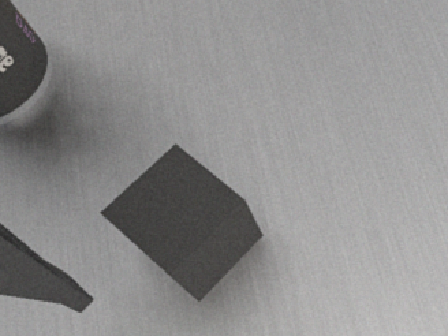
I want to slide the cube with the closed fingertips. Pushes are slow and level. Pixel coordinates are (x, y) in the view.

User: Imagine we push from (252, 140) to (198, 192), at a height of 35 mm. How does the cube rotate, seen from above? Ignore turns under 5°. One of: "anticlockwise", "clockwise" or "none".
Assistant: none
